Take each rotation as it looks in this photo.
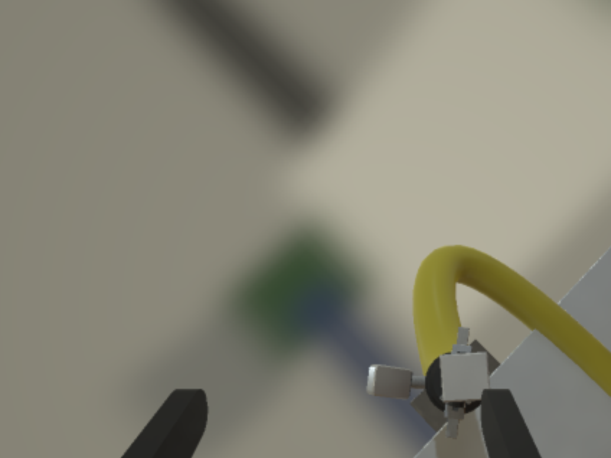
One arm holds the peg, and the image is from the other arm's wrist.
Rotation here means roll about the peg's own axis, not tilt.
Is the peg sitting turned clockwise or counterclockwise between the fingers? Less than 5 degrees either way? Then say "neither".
counterclockwise

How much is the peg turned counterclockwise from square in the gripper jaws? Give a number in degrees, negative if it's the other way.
11
